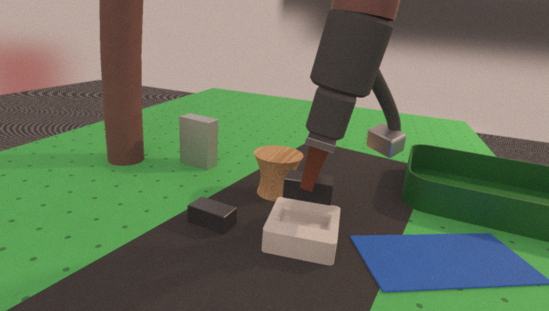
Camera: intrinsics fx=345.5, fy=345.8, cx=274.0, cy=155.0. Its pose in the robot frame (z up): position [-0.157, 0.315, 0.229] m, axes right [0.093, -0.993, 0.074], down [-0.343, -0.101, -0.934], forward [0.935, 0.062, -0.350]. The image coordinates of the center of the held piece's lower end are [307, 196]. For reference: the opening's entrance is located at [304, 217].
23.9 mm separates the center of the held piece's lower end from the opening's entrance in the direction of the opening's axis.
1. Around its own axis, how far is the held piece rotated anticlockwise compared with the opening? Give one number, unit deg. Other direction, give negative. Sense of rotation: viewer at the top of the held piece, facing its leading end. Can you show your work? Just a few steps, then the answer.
Across its leading end, its midline runs from [285, 192] to [330, 200]
Matched to the opening, that would run from [285, 192] to [330, 200]
So it's rolled about 0°
Answer: 0
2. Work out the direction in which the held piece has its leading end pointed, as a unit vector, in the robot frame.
[0.00, 0.00, -1.00]
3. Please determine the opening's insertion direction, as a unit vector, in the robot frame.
[0.00, 0.00, -1.00]
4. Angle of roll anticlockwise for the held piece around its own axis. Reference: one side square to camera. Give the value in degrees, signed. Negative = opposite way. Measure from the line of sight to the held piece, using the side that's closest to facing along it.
-4
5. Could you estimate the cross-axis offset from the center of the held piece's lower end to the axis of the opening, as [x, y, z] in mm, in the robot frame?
[1.1, 0.5, 0.0]
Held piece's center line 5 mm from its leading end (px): [308, 191]
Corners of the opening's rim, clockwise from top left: [283, 207], [329, 215], [327, 229], [278, 220]
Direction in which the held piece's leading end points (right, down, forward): [-0.07, 0.93, 0.35]
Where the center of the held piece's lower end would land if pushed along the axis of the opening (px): [305, 218]
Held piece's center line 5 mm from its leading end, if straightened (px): [308, 191]
